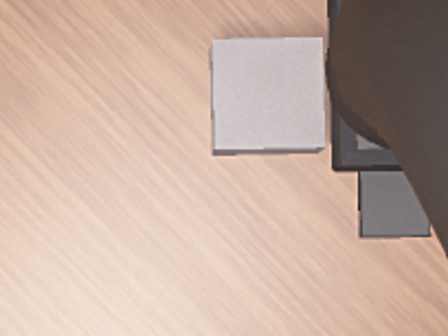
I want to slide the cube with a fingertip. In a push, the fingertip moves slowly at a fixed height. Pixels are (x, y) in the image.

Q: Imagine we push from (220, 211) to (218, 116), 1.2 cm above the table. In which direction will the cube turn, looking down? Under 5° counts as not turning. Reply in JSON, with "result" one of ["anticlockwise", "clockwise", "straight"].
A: {"result": "clockwise"}
